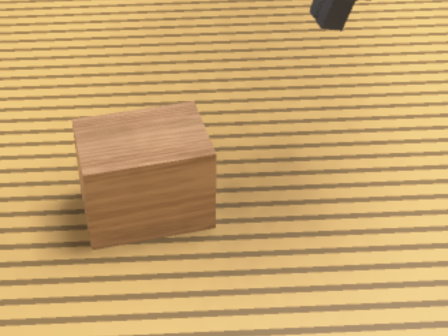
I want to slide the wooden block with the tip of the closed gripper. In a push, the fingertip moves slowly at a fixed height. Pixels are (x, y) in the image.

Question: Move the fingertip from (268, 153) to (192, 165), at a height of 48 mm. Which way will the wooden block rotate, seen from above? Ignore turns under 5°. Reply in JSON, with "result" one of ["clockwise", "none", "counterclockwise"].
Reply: {"result": "clockwise"}
